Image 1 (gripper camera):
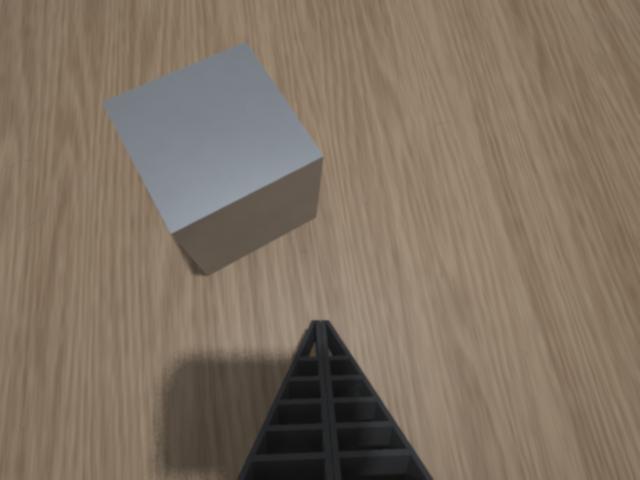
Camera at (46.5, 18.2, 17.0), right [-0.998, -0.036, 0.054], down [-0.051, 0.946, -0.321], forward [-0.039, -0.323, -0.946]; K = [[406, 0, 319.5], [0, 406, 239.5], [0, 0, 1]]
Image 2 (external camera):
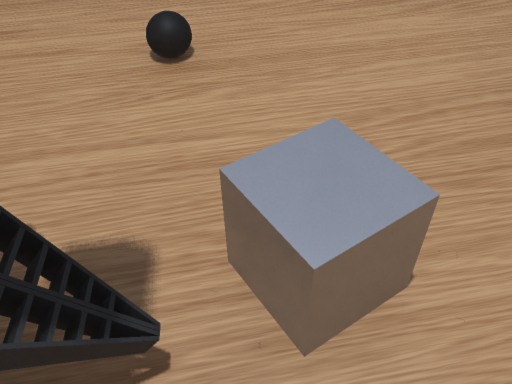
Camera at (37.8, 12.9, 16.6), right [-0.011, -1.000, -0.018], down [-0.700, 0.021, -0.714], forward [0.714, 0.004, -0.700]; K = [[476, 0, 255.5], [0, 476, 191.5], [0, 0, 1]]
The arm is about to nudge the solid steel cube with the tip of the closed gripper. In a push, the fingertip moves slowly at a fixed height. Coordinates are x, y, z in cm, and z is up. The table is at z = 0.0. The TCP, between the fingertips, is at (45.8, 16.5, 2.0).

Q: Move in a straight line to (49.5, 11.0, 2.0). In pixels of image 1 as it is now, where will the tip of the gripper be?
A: (233, 186)

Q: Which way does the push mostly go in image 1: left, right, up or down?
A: up

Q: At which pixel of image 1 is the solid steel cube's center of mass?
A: (225, 168)

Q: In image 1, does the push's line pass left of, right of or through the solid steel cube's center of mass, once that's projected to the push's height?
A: Through it

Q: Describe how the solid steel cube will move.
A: It slides along with almost no turn.
